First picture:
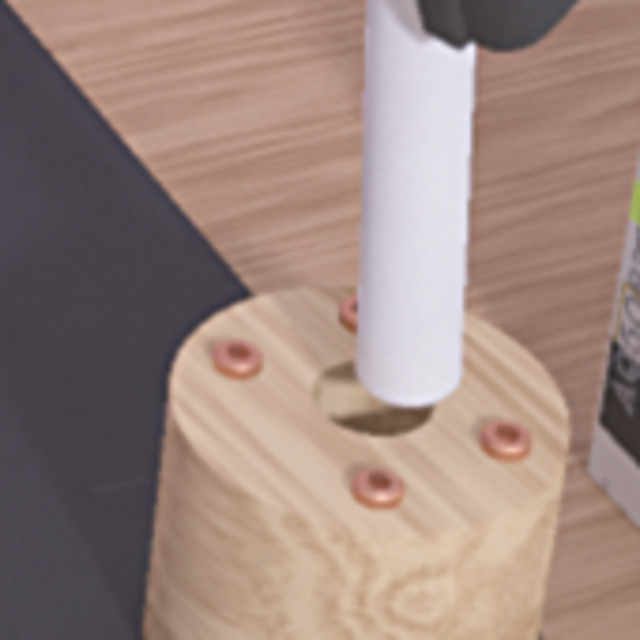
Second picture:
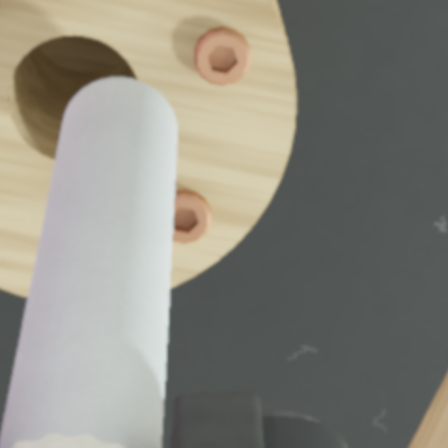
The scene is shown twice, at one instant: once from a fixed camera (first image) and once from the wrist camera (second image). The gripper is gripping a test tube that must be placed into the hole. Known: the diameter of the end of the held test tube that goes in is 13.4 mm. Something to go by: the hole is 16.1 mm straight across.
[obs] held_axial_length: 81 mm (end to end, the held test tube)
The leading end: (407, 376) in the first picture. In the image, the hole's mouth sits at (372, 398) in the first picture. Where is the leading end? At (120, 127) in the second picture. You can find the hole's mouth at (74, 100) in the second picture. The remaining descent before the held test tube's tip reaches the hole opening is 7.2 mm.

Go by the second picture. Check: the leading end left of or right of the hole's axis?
Right
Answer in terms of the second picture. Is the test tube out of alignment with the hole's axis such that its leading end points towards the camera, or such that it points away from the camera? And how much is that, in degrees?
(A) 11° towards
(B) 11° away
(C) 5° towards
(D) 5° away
C
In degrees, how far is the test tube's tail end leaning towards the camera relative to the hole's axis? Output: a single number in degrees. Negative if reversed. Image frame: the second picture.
-5
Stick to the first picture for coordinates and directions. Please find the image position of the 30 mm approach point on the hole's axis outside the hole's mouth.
(398, 208)
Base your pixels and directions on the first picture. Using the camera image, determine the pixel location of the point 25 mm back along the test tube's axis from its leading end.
(413, 220)
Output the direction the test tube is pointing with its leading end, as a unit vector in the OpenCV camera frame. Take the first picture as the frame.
[0.03, 0.88, 0.48]
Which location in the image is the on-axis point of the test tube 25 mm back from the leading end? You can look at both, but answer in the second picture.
(107, 231)
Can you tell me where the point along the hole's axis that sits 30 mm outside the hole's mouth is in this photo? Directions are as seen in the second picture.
(62, 196)
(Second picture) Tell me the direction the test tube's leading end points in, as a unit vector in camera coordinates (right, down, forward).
[0.04, -0.57, 0.82]
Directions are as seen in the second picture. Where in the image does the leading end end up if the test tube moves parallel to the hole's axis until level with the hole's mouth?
(121, 107)
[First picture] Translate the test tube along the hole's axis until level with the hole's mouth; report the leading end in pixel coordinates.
(401, 421)
